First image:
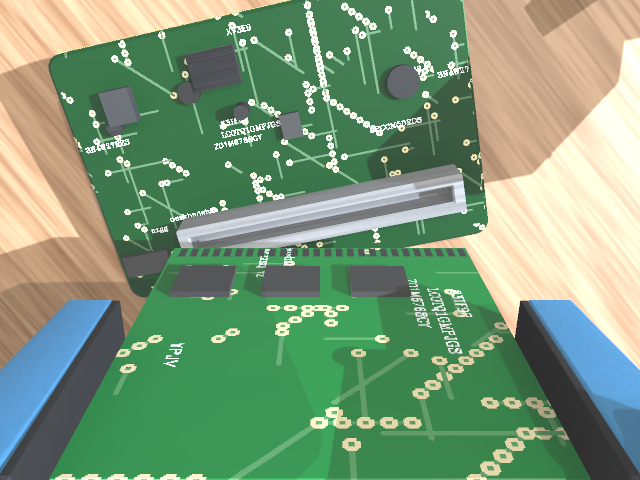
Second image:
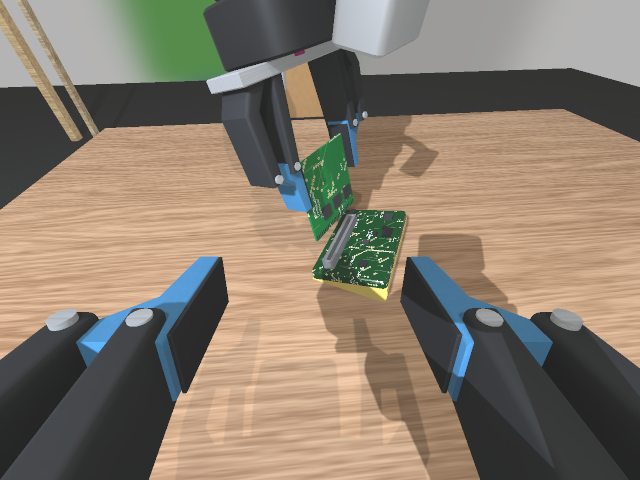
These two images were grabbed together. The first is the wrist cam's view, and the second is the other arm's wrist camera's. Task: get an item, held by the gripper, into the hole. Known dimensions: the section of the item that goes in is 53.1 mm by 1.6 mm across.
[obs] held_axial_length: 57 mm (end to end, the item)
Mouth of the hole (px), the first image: (320, 220)
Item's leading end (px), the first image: (319, 251)
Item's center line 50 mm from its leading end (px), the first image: (319, 439)
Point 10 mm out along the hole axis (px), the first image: (320, 239)
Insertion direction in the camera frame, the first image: [0.00, -0.39, 0.92]
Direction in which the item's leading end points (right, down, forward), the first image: [0.00, -0.39, 0.92]
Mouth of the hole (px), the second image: (340, 235)
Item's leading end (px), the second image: (336, 220)
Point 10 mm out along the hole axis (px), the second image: (337, 225)
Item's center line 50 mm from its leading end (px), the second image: (321, 158)
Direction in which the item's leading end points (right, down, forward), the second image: [0.25, 0.79, 0.57]
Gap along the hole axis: 15 mm
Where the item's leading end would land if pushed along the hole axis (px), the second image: (340, 235)
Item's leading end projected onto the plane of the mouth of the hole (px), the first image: (319, 221)
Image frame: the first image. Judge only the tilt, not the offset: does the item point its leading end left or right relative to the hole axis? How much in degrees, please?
0 degrees
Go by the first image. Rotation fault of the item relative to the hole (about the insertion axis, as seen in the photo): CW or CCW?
CW
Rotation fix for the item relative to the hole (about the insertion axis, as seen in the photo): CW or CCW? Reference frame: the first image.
CCW
